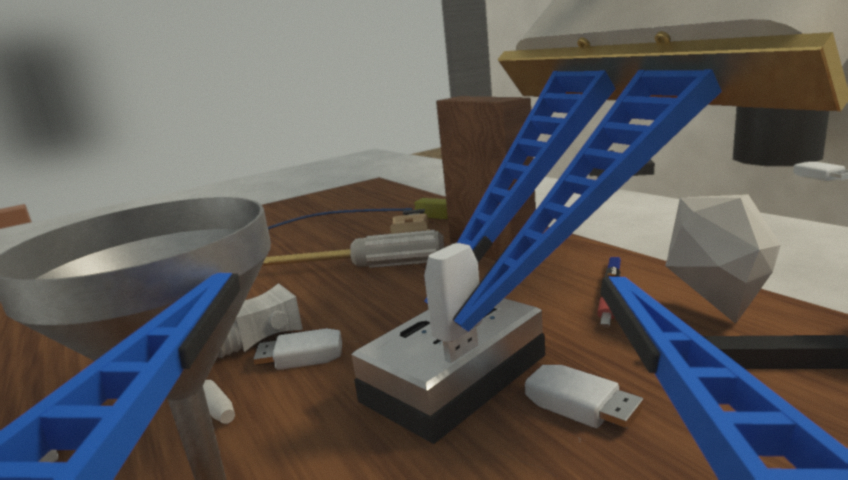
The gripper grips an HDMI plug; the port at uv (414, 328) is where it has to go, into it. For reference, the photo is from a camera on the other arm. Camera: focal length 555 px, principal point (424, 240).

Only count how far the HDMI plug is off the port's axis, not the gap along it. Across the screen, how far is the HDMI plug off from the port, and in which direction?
15.5 mm to the right

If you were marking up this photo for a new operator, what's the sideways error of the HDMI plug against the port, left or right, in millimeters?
Right, 15.5 mm

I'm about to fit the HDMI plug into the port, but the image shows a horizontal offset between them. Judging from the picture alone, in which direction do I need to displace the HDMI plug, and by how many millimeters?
Left, 15.5 mm.

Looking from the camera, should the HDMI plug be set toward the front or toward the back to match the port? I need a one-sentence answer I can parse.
It should be set toward the back.

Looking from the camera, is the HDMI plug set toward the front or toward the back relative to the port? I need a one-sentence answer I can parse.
It is set toward the front.

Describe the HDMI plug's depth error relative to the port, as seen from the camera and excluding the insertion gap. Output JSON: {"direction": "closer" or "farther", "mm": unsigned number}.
{"direction": "closer", "mm": 26.2}
